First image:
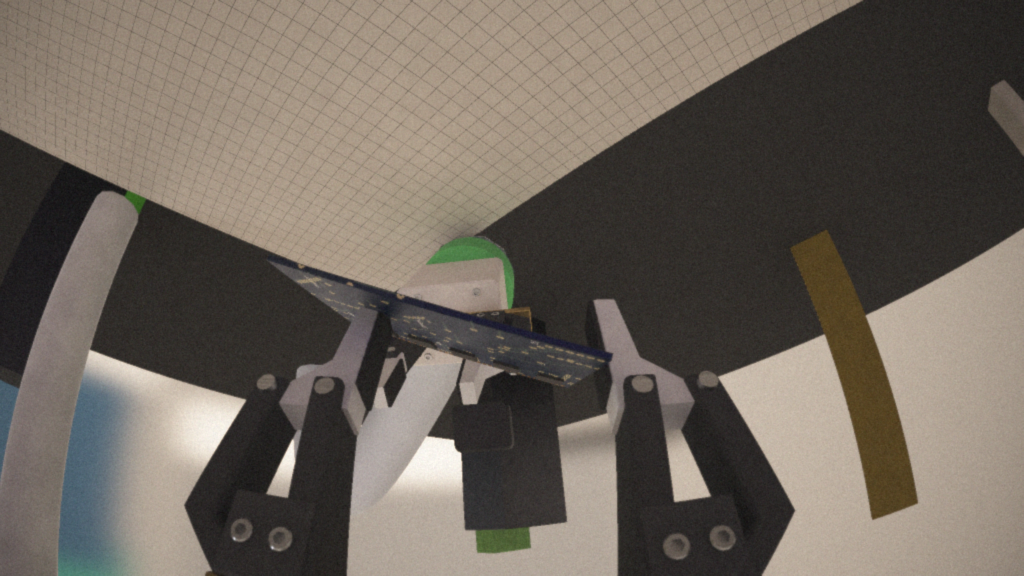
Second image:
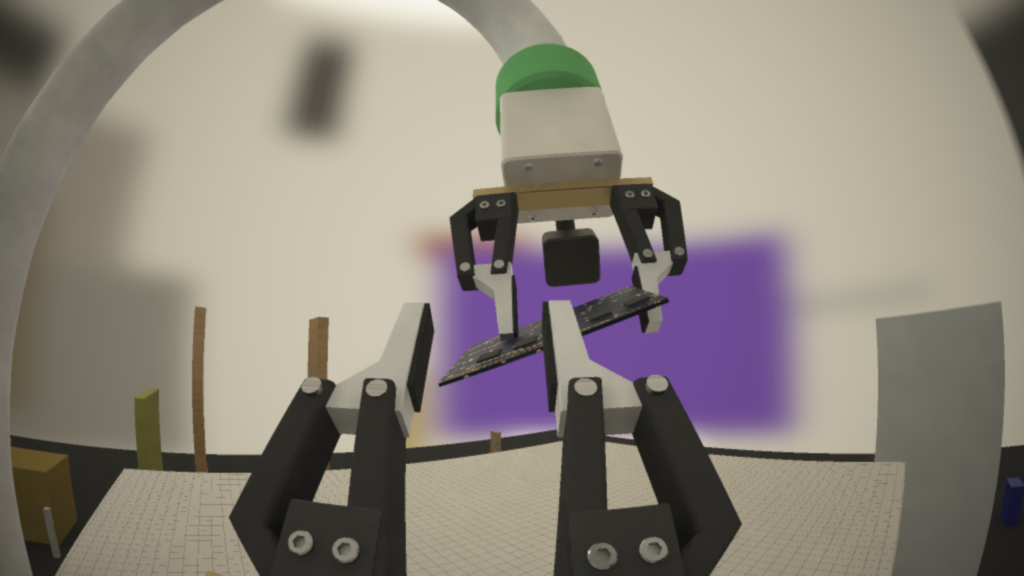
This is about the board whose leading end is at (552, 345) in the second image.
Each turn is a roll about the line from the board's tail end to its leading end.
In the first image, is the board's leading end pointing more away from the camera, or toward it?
away

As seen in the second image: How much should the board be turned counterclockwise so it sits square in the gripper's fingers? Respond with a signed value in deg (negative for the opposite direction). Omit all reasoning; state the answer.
-17
